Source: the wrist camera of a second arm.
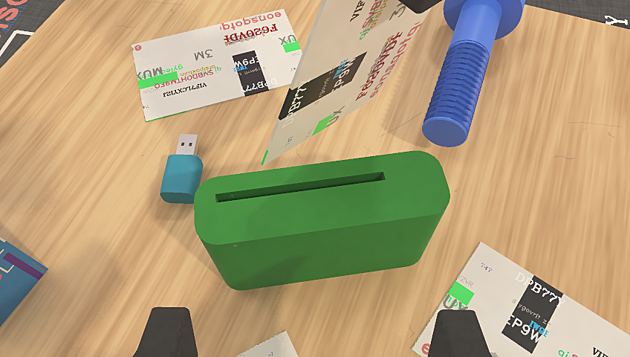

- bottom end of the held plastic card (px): (322, 128)
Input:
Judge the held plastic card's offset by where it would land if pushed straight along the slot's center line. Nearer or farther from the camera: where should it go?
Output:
nearer
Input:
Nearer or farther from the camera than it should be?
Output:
farther
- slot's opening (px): (300, 186)
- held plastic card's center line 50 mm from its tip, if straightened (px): (323, 7)
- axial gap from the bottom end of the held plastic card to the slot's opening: 7.6 mm
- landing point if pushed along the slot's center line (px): (322, 141)
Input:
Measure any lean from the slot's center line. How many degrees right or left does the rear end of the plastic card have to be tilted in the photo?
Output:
18° left.
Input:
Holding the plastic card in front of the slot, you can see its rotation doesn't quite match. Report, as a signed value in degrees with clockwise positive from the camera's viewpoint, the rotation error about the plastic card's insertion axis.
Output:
-34 degrees
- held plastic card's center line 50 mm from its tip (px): (384, 11)
